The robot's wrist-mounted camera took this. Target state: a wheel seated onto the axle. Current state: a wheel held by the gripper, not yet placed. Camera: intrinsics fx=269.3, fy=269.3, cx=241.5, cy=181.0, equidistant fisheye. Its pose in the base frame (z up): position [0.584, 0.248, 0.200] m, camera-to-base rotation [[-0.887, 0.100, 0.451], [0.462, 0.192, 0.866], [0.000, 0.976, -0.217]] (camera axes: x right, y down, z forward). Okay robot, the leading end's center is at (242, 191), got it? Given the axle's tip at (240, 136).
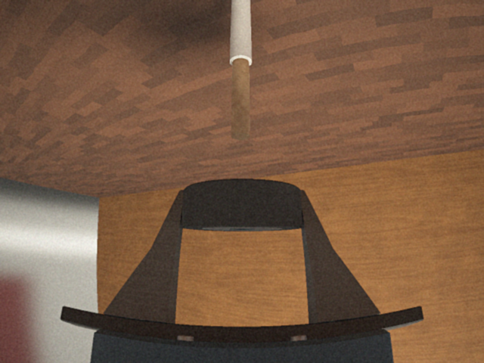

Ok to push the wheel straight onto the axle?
Yes. It's lined up and straight, so push it straight on.
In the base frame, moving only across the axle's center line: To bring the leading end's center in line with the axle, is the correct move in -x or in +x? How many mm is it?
0.7 mm +x
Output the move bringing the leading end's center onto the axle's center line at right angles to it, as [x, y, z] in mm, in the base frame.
[0.7, -0.1, 0.0]
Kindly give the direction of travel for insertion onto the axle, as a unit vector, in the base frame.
[0.00, 0.00, -1.00]
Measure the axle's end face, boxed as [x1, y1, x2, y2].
[230, 132, 250, 139]
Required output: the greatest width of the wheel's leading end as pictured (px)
117
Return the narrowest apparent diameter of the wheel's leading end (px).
23
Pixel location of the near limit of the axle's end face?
(240, 132)
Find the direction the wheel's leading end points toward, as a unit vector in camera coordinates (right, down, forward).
[0.00, -0.98, 0.22]
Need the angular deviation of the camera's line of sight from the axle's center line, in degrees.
68
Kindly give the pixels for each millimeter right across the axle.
2.2
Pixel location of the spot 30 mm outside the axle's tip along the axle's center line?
(240, 203)
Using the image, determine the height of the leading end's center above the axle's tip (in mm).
25.1
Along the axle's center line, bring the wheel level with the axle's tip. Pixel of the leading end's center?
(242, 136)
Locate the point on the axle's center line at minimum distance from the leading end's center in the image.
(240, 191)
